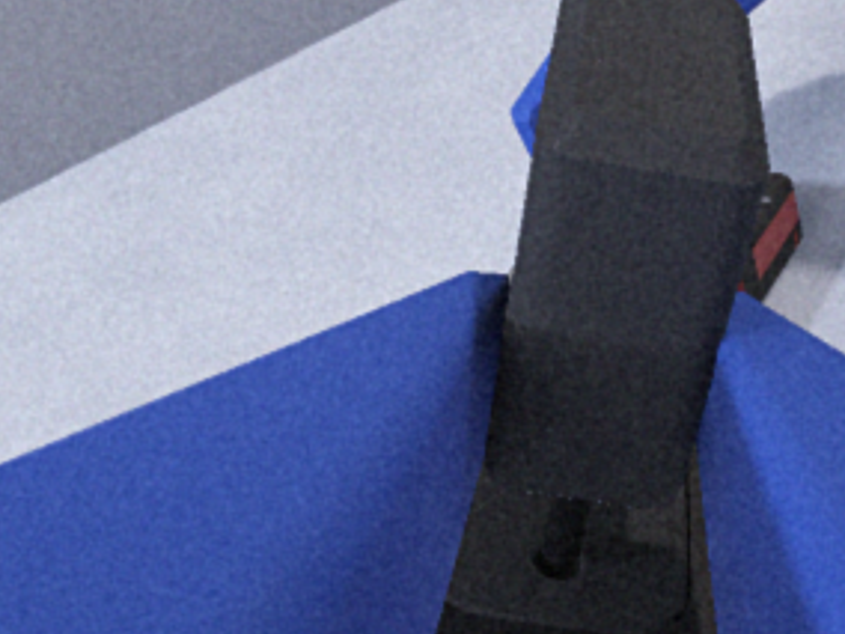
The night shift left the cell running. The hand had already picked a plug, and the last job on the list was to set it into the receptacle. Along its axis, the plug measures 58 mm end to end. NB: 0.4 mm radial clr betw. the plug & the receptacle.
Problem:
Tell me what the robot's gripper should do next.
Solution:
It's lined up and straight, so push it straight in.

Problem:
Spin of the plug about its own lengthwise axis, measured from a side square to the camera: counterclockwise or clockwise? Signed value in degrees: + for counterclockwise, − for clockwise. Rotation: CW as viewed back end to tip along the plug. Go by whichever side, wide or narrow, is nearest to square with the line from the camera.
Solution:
5
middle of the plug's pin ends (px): (566, 491)
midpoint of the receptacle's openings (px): (563, 498)
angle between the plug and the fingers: 69°
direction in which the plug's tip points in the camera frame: [-0.18, 0.83, 0.52]
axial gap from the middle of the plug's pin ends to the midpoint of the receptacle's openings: 1.2 mm
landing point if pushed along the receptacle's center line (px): (564, 499)
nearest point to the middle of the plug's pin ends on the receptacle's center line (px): (565, 490)
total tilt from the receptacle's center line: 0°
